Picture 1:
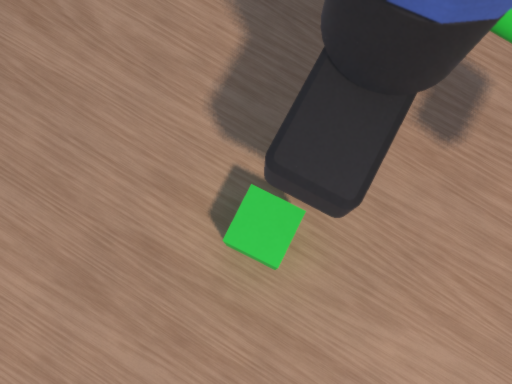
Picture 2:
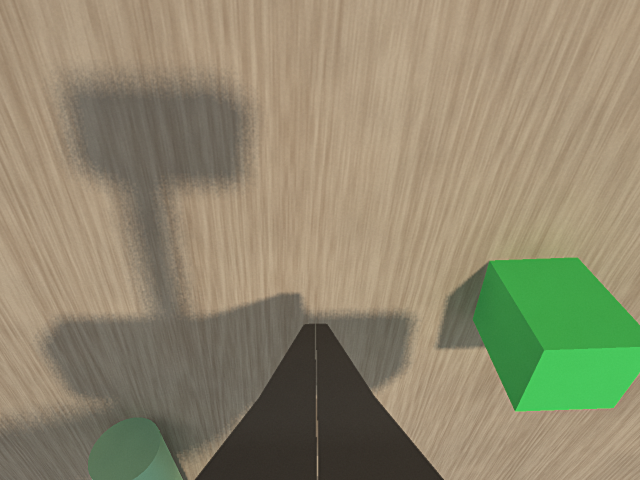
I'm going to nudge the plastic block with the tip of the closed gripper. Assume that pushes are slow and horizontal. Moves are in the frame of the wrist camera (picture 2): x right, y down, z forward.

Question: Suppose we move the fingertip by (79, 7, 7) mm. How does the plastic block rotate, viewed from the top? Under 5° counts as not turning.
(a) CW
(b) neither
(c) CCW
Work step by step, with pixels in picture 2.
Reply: The push goes from (315, 327) to (542, 343).
In picture 2, it goes mostly right.
The center of mass is at (548, 330). Projected to the push's height, it's at (556, 343).
The push's line passes through the center of mass.
Pushing right, through the center of mass, slides it with almost no turn.
Answer: b

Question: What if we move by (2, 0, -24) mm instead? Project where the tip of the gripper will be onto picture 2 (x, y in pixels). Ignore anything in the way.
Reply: (322, 347)

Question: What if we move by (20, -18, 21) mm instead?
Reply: (368, 268)
